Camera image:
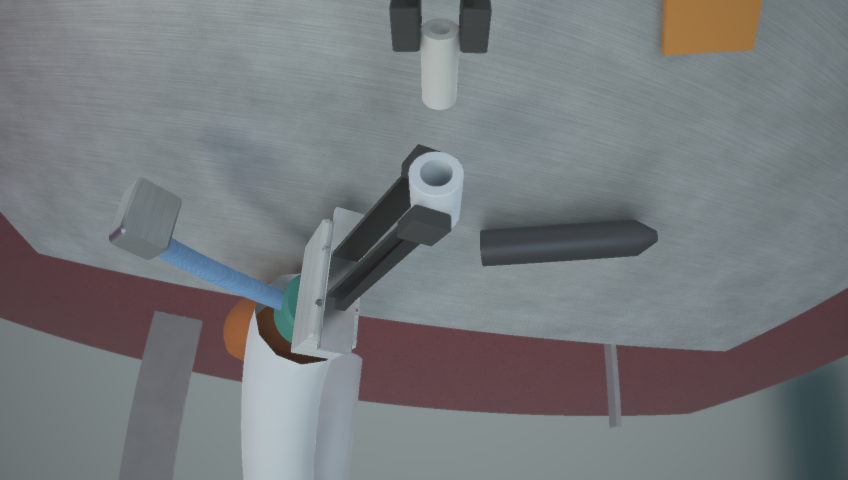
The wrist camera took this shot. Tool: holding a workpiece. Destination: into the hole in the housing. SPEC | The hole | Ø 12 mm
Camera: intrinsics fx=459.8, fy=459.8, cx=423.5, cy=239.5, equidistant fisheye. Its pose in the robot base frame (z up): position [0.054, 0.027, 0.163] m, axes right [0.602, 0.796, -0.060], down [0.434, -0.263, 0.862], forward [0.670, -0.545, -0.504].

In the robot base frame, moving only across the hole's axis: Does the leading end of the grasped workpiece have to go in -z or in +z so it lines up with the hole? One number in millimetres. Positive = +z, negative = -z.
9
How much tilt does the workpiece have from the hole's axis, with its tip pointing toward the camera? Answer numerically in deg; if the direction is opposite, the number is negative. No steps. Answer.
0.0
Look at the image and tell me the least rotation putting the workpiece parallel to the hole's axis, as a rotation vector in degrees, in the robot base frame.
[0, 0, 0]
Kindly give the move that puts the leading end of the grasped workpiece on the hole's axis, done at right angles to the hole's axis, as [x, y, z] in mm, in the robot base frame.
[0.3, -0.6, 9.0]
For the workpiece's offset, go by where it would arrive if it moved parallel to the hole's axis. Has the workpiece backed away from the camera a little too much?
Yes
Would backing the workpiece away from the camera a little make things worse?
Yes
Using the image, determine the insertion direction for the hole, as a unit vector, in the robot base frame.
[0.80, -0.59, -0.06]
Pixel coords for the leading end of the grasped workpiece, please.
(439,97)
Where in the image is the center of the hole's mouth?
(436,172)
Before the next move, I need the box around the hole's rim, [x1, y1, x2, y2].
[419, 159, 452, 186]
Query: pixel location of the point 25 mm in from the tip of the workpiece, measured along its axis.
(440,36)
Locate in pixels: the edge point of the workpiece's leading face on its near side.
(439,109)
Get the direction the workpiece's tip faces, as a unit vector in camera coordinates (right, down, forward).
[0.01, 0.45, 0.89]
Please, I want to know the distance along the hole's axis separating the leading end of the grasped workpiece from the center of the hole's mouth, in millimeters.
30 mm
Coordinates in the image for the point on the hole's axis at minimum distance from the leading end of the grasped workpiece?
(437,118)
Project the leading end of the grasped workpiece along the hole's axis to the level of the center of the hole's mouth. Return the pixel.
(438,153)
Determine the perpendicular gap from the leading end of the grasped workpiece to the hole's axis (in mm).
9 mm
